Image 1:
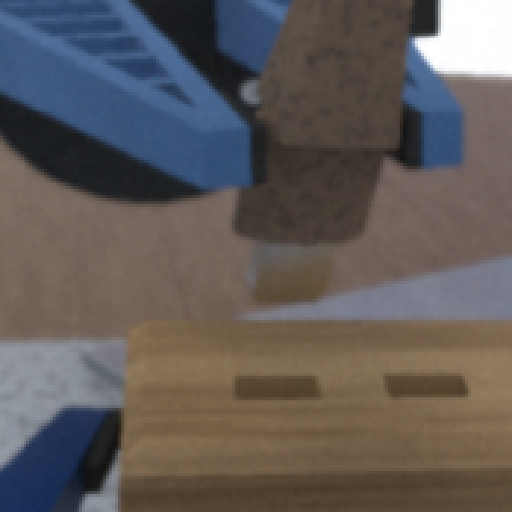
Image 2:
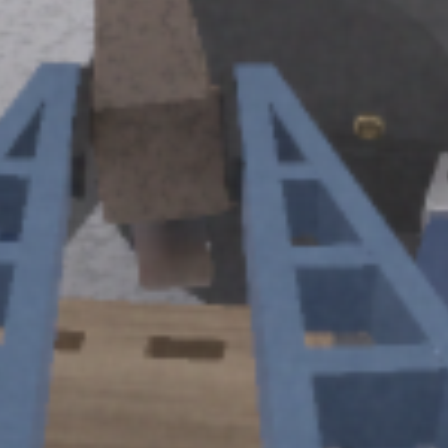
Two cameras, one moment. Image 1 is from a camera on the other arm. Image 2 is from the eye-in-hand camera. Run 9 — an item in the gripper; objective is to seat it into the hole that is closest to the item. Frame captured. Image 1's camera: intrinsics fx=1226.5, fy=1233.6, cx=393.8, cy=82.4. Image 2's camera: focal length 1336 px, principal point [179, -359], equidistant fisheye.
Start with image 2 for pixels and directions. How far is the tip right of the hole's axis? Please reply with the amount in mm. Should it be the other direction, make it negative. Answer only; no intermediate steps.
-0.6

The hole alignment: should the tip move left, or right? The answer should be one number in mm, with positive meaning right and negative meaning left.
+0.6

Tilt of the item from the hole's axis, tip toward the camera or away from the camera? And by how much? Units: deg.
Toward, 12 degrees

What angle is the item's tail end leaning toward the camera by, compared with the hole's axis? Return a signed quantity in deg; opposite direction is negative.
-12

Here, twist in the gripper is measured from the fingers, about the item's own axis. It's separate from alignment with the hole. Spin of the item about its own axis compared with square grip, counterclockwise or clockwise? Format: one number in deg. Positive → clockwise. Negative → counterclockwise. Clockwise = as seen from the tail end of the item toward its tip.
+1

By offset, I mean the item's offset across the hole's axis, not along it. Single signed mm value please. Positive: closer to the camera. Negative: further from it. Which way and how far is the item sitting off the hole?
2.3

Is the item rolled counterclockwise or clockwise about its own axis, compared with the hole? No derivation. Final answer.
Counterclockwise
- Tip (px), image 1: [283, 293]
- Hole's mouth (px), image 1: [277, 387]
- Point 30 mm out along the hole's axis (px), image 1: [295, 142]
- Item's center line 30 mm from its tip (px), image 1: [339, 64]
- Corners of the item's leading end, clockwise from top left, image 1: [249, 285], [309, 285], [316, 302], [255, 303]
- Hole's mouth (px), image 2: [185, 348]
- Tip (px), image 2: [177, 285]
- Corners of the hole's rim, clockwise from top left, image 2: [149, 335], [227, 339], [222, 361], [142, 356]
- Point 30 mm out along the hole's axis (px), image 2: [176, 131]
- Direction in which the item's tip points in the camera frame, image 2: [0.12, 0.98, -0.16]
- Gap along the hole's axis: 10.7 mm
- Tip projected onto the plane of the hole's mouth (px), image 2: [181, 358]
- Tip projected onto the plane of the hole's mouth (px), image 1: [277, 376]

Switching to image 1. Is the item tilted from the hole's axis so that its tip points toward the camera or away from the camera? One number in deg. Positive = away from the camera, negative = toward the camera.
+10

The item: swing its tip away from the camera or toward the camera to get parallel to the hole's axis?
Toward
